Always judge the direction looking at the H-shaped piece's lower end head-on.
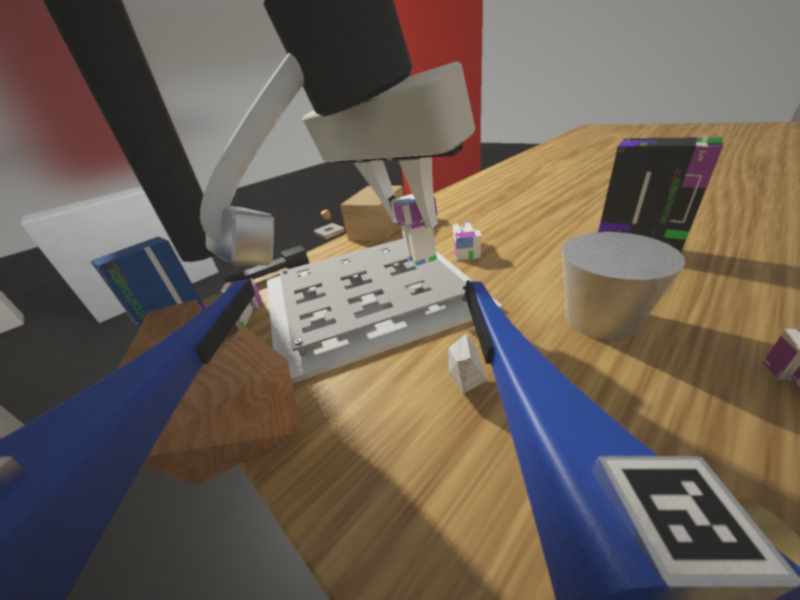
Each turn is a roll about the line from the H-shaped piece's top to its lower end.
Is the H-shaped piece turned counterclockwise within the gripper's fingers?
Yes
